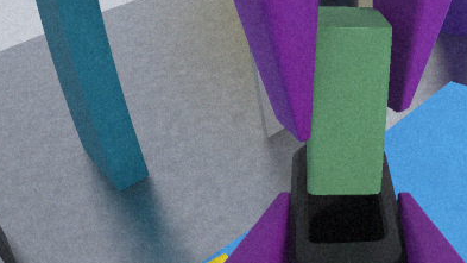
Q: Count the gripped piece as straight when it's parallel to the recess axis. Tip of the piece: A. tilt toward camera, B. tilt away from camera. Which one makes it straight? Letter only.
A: B

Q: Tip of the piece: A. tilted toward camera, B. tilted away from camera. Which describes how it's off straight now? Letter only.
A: A

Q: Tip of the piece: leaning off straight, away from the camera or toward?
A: Toward

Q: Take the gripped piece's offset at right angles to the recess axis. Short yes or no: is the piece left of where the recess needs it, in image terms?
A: Yes

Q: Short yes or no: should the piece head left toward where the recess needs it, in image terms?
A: No

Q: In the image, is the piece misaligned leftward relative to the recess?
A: Yes

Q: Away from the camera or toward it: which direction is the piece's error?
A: Away from the camera.

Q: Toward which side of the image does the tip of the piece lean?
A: Left

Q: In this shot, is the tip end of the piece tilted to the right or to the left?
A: It's tilted to the left.

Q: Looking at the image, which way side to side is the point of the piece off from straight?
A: Left

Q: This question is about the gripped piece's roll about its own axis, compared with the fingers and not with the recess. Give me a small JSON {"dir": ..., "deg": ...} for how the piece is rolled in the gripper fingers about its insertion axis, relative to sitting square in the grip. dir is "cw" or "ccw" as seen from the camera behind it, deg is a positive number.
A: {"dir": "cw", "deg": 29}

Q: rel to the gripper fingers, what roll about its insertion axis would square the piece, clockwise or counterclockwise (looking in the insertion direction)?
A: counterclockwise
